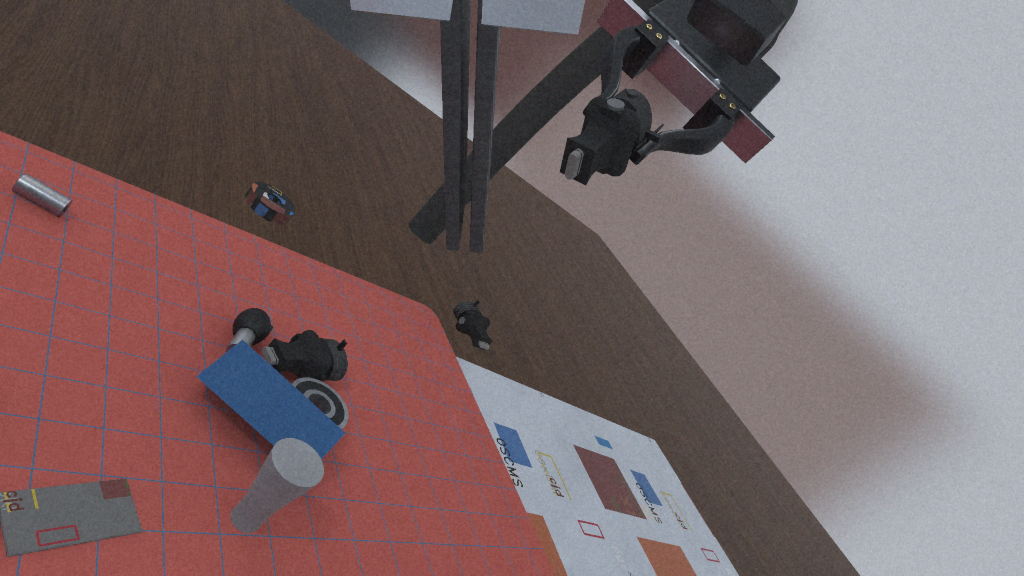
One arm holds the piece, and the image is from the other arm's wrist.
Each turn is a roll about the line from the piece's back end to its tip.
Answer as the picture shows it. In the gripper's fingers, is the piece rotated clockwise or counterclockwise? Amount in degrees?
counterclockwise, 21°
